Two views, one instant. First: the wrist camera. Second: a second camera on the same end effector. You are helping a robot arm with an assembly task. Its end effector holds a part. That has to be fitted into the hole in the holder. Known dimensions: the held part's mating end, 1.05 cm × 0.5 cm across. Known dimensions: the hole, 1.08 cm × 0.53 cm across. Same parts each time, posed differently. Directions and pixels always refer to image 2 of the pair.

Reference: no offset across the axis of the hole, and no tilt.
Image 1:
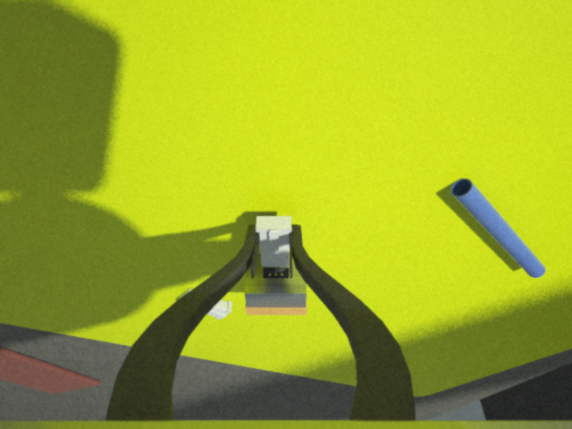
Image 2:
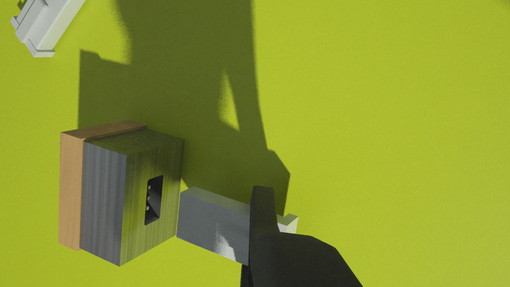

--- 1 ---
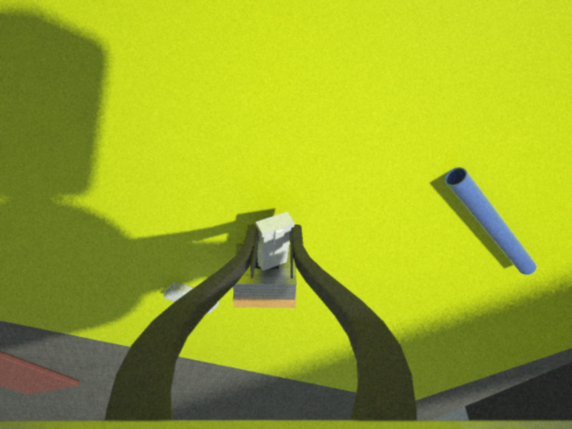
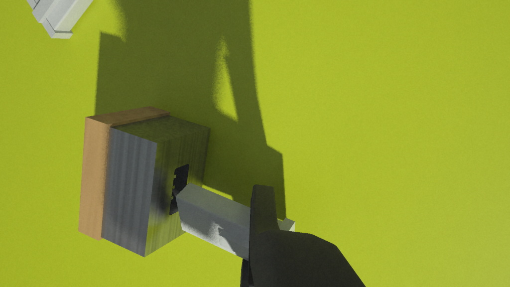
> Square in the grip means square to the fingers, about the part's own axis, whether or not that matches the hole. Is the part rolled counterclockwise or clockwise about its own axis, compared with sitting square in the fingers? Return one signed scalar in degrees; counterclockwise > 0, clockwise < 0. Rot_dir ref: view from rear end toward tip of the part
26

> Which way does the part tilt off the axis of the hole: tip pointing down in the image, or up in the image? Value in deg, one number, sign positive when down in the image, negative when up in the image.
-2

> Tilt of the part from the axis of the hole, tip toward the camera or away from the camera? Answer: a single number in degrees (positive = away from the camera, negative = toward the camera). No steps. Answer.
0

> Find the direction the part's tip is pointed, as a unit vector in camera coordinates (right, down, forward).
[-0.87, -0.31, 0.39]

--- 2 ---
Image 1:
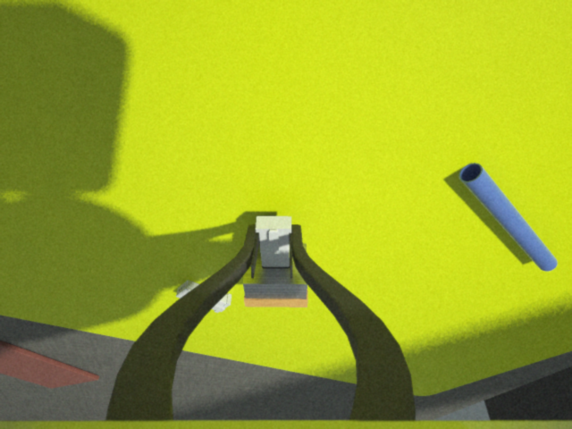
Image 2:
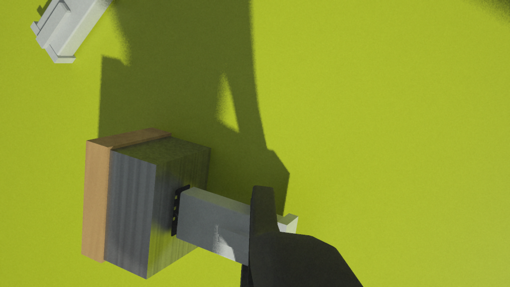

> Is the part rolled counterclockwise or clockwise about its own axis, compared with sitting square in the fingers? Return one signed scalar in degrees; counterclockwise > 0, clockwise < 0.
-1

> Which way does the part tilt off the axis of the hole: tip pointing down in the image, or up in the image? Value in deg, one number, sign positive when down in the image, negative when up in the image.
0

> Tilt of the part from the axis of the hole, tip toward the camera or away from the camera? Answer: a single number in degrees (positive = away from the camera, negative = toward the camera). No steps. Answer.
0

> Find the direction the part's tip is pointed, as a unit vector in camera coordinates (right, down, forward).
[-0.88, -0.24, 0.42]
